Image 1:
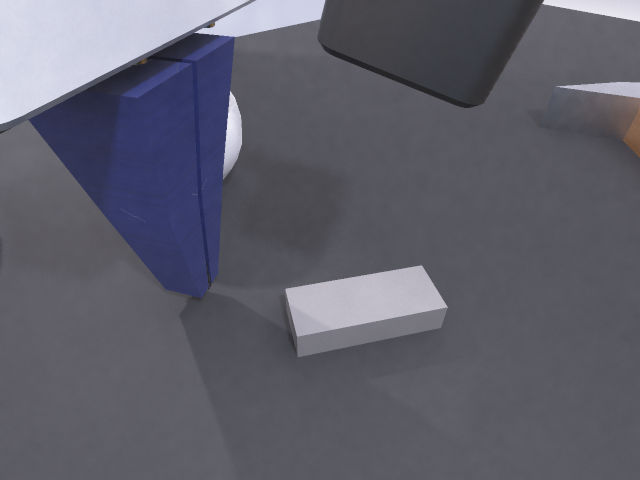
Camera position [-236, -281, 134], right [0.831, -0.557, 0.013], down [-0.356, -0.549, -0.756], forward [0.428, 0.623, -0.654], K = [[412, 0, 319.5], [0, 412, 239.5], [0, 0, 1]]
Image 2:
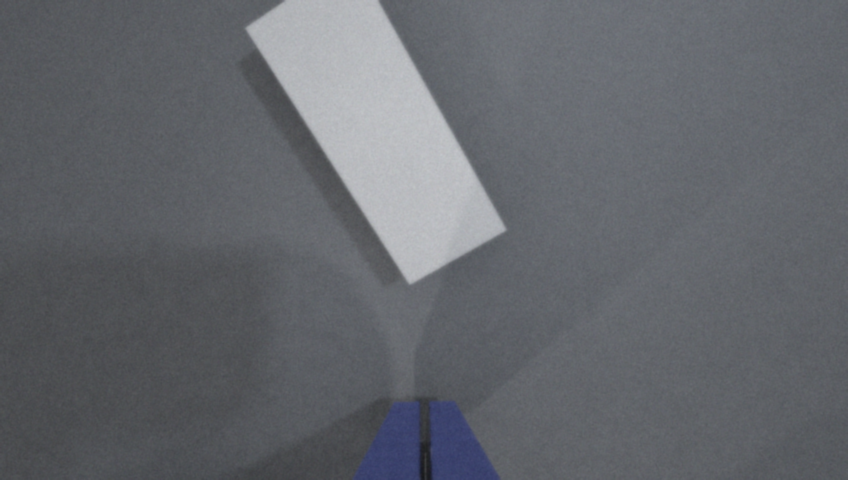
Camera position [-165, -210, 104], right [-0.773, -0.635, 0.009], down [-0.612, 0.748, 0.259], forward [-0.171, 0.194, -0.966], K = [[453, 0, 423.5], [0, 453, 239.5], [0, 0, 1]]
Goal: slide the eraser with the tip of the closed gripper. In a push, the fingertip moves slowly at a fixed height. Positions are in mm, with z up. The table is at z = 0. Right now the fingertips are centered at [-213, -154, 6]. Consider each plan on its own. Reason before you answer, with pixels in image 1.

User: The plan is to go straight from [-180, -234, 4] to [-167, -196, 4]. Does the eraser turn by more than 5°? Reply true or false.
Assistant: Center of mass: [363, 308]
Path: [376, 397] to [342, 306]
Looking along the push, its line passes 7 mm left of the center of mass.
Pushing on the left turns it clockwise.
Answer: true

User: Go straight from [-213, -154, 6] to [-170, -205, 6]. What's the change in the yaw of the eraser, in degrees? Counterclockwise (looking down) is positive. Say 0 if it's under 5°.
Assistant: Center of mass: [363, 308]
Path: [193, 283] to [348, 319]
Looking along the push, its line passes 7 mm right of the center of mass.
Pushing on the right turns it counterclockwise.
Answer: 11

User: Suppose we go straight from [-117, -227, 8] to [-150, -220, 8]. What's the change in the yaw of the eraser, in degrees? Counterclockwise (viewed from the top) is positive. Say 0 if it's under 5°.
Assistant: Center of mass: [363, 308]
Path: [487, 296] to [414, 319]
Looking along the push, its line passes 13 mm left of the center of mass.
Pushing on the left turns it clockwise.
Answer: -21

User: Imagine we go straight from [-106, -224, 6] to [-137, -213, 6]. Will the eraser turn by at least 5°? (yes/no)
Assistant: Center of mass: [363, 308]
Path: [495, 284] to [424, 297]
The line of the push goes through the center of mass.
That leaves almost no lever to turn it.
Answer: no

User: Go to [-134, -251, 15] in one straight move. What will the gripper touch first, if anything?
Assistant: Path of the gripper's tip: [193, 283] to [516, 347]
Height above the table: 6 mm to 15 mm
After 33 mm, a finger hits the eraser at [286, 289].
Answer: The eraser

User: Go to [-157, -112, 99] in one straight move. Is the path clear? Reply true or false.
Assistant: Path of the gripper's tip: [193, 283] to [246, 1]
Height above the table: 6 mm to 99 mm
Nothing is in the way.
Answer: true

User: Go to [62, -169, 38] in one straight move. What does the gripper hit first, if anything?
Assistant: Path of the gripper's tip: [193, 283] to [611, 88]
Height above the table: 6 mm to 38 mm
Nothing is in the way.
Answer: Nothing

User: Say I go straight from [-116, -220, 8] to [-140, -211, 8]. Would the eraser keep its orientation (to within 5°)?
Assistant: Center of mass: [363, 308]
Path: [472, 284] to [416, 295]
The line of the push goes through the center of mass.
That leaves almost no lever to turn it.
Answer: Yes.
